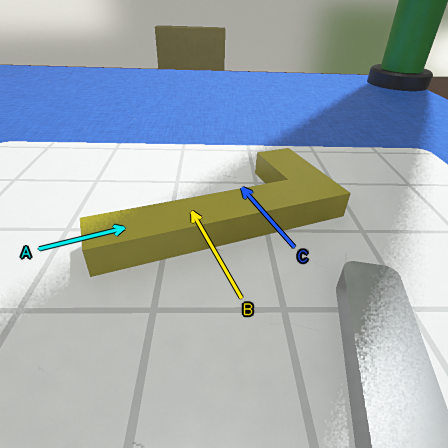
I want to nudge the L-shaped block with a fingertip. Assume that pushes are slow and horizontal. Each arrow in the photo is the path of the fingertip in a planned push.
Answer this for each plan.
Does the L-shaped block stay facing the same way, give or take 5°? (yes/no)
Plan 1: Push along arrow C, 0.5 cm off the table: no
